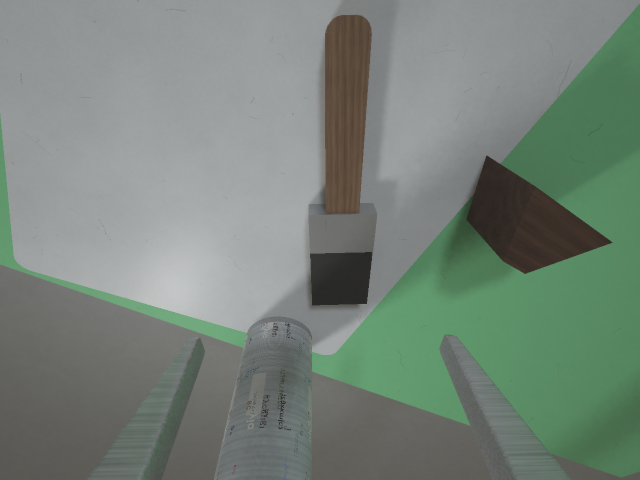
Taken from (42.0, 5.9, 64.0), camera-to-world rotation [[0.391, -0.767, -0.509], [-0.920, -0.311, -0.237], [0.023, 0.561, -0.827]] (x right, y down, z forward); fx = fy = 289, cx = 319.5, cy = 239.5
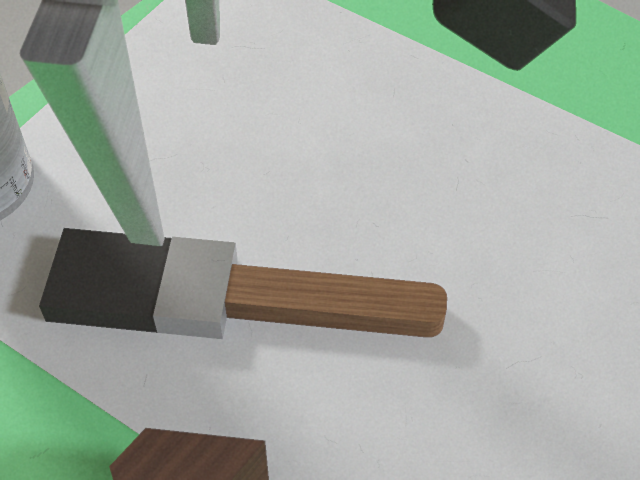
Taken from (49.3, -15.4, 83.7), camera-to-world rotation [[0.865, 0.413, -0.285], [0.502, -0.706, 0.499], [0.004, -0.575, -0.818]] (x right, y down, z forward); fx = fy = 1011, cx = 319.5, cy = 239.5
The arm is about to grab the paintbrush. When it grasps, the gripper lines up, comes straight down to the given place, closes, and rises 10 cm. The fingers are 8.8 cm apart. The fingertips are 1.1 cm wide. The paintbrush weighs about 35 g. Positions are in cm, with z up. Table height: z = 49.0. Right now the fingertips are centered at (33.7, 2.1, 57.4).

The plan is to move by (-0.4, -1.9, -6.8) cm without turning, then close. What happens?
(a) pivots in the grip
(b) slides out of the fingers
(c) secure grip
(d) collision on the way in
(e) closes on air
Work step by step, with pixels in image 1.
Open fingertips: (271, 254) and (421, 254)
Their height above the table: 1.6 cm
Way in: clear.
Between the pads: nothing. They close 0.3 cm short of it.
Answer: e

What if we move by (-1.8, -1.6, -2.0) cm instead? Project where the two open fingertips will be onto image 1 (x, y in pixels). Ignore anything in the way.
(243, 338) and (430, 336)

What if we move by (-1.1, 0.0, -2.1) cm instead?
(212, 319) and (409, 317)
